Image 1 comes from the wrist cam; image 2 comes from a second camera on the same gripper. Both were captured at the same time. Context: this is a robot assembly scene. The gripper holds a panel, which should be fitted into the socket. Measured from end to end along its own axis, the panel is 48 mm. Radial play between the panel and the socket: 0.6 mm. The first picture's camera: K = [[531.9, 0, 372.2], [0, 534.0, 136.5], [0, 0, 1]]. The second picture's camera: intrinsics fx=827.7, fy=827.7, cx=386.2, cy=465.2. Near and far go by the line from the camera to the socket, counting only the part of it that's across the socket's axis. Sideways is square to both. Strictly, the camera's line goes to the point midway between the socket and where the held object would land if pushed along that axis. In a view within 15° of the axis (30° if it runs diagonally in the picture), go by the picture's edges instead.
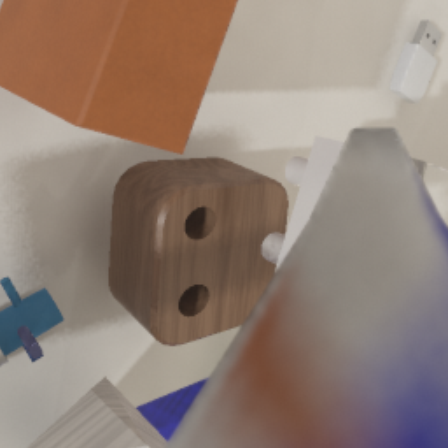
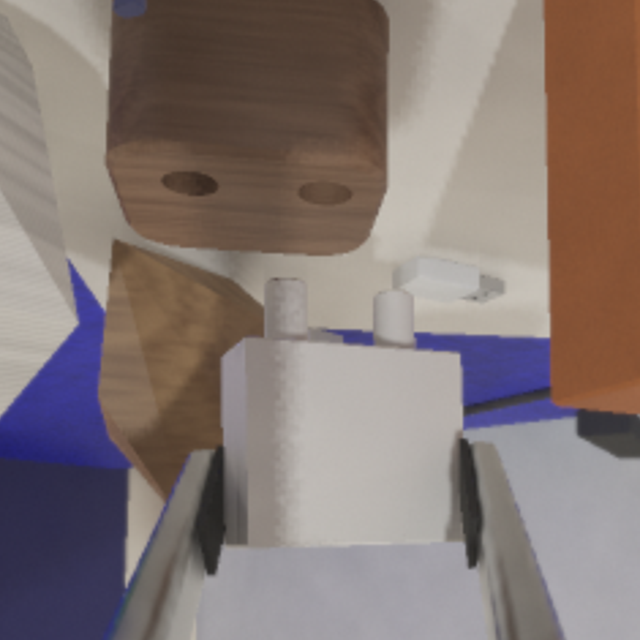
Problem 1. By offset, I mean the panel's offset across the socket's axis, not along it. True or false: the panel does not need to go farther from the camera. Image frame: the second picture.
True
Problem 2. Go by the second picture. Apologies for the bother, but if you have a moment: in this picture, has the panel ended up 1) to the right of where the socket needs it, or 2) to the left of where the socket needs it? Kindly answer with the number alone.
1
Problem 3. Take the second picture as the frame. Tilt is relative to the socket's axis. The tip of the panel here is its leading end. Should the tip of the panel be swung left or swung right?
It should be swung right.
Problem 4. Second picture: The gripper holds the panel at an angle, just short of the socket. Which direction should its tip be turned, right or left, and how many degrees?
Right, 2 degrees
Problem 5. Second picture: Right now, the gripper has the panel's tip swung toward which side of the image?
Left
